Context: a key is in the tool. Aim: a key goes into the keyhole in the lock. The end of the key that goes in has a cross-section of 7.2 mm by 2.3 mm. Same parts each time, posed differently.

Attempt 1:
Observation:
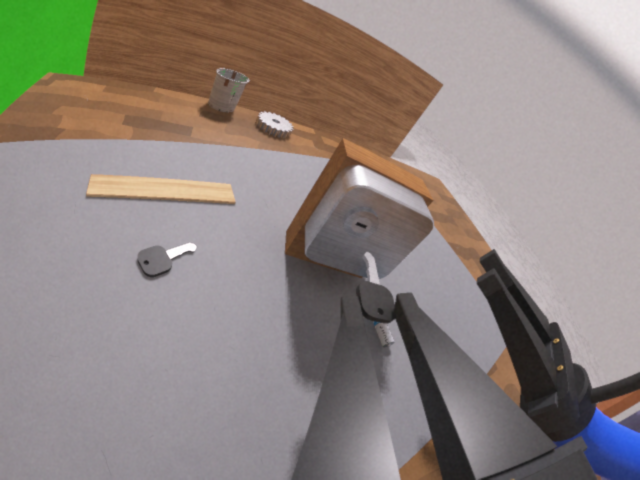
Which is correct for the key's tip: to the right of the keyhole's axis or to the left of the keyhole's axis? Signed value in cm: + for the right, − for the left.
0.00
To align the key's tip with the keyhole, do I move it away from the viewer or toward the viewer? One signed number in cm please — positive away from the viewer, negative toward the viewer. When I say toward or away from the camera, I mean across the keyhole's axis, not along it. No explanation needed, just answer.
0.00
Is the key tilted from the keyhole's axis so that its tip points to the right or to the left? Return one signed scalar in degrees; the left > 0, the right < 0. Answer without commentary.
0.0
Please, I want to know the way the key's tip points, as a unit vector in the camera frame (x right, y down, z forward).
[-0.04, -0.70, 0.71]

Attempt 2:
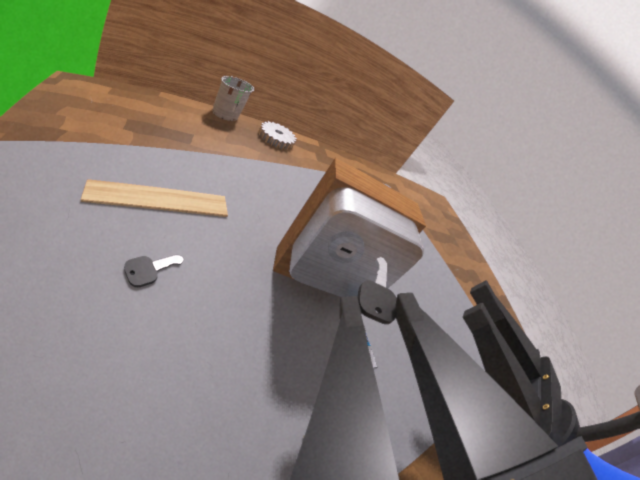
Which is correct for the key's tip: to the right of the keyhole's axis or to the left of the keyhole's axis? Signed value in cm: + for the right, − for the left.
2.04
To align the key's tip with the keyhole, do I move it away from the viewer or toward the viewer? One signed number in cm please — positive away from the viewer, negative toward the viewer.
0.05
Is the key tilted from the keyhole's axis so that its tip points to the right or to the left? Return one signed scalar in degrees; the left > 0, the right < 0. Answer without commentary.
-9.4
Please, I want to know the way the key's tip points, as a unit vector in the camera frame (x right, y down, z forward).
[0.20, -0.60, 0.77]

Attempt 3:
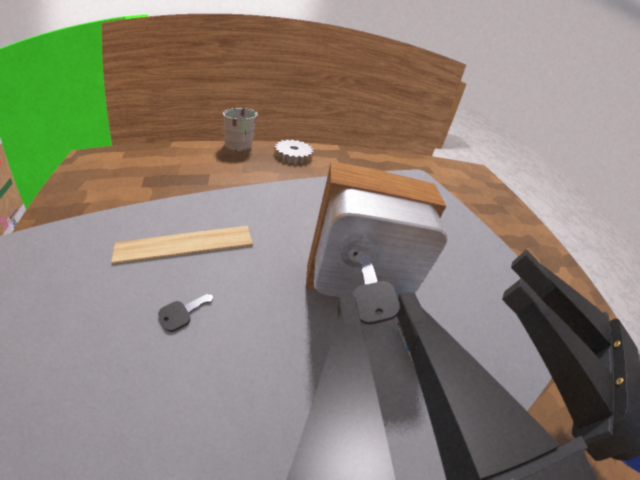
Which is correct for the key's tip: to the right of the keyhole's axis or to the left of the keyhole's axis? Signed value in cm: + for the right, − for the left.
0.07
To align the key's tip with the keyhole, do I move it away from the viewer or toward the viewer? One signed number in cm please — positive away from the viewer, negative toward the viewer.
0.24
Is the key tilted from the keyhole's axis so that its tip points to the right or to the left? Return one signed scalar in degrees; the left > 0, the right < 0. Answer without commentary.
8.9
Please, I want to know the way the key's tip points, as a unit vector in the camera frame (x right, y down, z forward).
[-0.14, -0.72, 0.68]

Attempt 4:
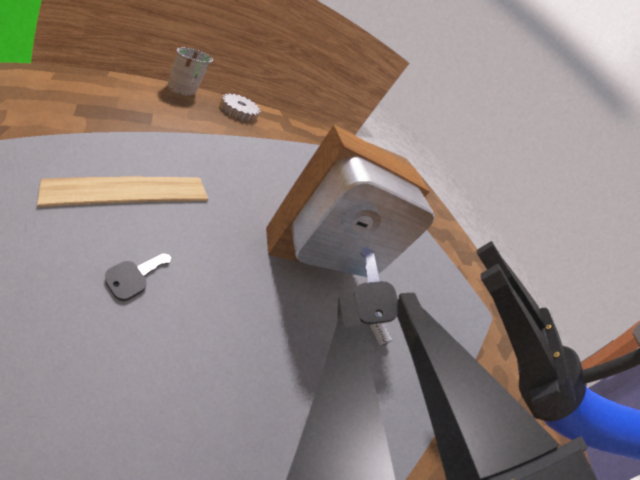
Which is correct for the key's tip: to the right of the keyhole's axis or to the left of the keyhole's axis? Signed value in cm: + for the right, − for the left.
-0.27
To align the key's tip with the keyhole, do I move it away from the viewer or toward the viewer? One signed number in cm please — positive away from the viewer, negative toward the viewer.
-0.56
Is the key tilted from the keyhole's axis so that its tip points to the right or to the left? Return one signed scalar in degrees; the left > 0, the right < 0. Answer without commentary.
-6.5
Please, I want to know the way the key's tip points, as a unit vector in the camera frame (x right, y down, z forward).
[-0.08, -0.80, 0.59]

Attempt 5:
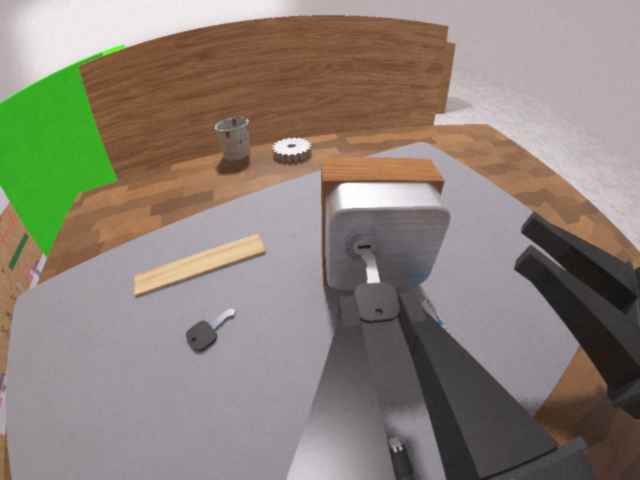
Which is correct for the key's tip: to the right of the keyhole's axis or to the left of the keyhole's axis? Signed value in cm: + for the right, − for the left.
0.07
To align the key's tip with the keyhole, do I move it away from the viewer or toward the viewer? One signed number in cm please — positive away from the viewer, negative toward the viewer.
-0.13
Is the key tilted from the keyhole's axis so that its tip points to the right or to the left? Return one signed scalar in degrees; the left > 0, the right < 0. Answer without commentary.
0.1
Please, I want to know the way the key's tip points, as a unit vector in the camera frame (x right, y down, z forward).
[-0.05, -0.73, 0.68]

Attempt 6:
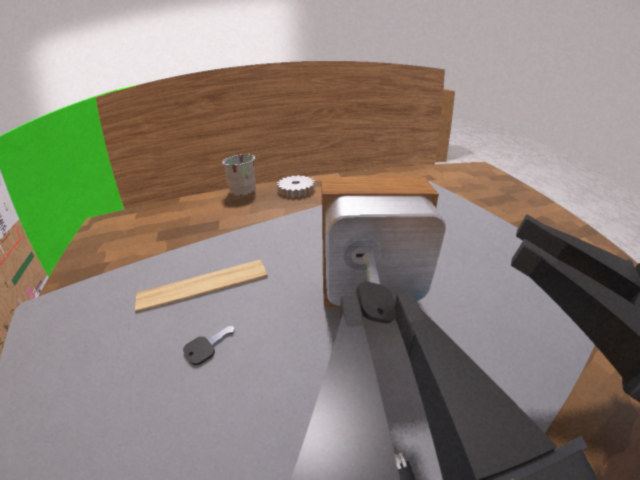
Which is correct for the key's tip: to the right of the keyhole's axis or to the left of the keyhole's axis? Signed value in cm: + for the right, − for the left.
0.30
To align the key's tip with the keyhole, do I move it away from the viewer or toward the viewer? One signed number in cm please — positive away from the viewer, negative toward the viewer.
0.28
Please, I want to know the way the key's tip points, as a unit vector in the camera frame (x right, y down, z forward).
[-0.04, -0.70, 0.71]

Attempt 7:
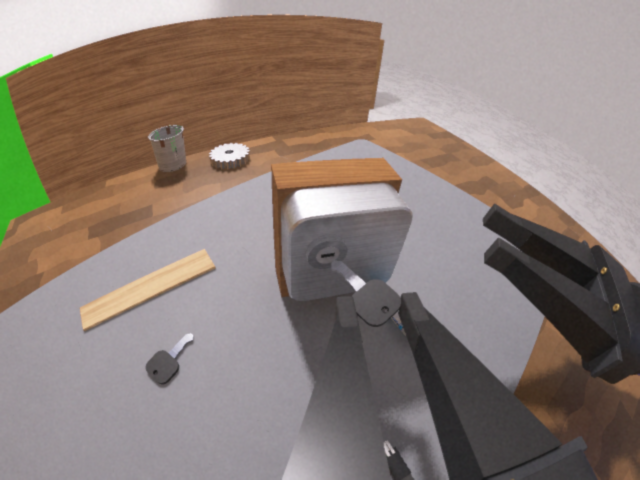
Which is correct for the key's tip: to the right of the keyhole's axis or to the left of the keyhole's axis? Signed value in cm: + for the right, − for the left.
0.11
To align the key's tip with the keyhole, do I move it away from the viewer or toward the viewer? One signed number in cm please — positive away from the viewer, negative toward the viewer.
-0.41
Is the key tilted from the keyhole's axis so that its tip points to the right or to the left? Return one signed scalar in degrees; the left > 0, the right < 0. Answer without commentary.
22.7
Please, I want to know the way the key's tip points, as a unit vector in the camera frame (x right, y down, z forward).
[-0.63, -0.56, 0.54]

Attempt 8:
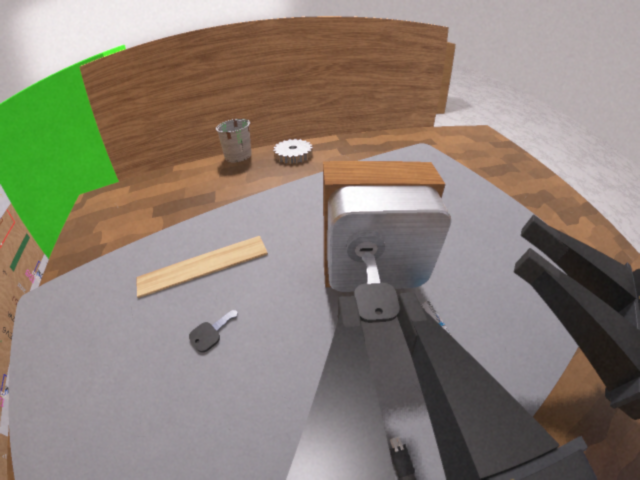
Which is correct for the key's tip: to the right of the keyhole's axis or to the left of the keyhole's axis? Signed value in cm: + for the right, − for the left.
0.00
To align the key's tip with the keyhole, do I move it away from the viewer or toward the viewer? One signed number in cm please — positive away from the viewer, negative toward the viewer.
0.00
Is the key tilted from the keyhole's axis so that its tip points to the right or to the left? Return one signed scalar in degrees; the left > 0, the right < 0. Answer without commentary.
0.0
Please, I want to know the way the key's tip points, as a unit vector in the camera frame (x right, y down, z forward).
[-0.04, -0.70, 0.71]
